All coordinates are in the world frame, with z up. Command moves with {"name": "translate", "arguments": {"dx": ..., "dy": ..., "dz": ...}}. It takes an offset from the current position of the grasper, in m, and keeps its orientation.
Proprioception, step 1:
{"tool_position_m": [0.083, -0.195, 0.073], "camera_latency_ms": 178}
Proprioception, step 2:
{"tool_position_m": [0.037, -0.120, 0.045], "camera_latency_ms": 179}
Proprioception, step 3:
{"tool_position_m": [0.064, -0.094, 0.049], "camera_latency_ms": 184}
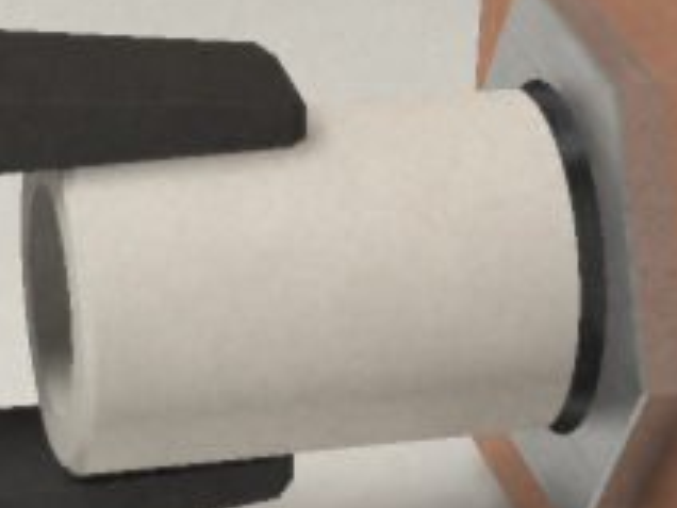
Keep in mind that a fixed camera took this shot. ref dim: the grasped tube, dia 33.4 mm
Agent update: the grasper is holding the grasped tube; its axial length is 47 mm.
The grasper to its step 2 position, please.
{"name": "translate", "arguments": {"dx": -0.027, "dy": -0.026, "dz": -0.004}}
